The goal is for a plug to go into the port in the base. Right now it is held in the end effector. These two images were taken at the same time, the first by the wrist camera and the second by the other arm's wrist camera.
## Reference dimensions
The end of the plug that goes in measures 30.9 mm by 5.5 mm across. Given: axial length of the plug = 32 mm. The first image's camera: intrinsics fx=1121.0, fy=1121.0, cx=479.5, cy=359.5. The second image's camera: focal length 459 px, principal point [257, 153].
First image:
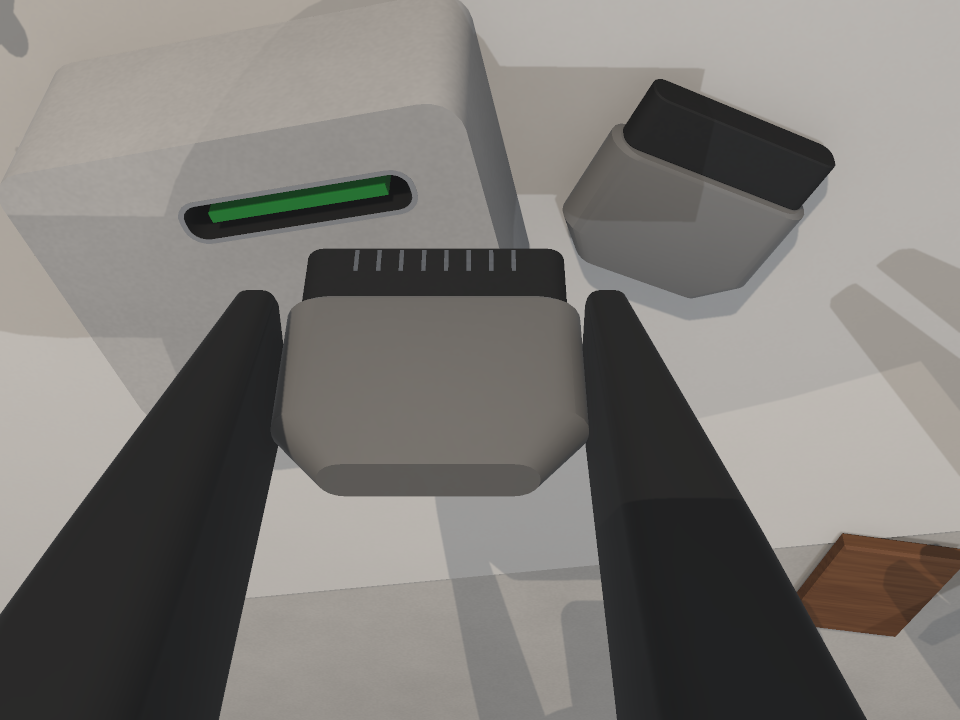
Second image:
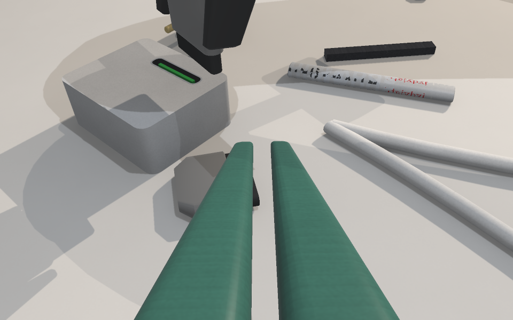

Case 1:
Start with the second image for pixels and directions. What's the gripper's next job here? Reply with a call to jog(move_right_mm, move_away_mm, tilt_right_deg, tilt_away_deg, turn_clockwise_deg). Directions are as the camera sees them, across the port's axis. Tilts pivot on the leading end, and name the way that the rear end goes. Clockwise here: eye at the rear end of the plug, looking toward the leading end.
jog(-11.4, 16.0, 1, 2, -13)
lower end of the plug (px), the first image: [436, 263]
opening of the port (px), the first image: [296, 208]
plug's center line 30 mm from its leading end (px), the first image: [428, 466]
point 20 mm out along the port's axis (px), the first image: [274, 315]
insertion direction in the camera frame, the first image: [0.03, -0.74, 0.67]
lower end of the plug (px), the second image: [199, 58]
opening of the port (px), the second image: [175, 70]
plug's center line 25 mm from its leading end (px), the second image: [192, 3]
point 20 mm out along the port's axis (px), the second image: [169, 31]
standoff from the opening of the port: 14.2 mm
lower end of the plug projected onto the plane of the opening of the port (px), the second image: [203, 85]
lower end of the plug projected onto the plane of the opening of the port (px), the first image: [441, 189]
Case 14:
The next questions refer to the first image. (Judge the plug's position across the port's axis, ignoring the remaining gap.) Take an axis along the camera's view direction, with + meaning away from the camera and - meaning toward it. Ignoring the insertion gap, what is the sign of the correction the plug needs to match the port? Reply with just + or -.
+
